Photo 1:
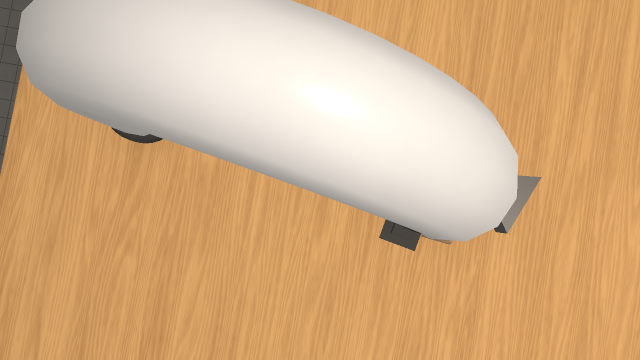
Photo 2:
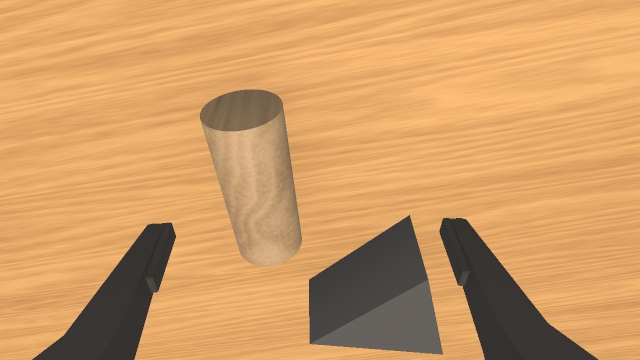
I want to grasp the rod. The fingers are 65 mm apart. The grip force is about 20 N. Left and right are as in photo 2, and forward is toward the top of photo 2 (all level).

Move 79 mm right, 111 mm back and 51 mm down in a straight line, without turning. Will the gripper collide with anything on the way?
Yes
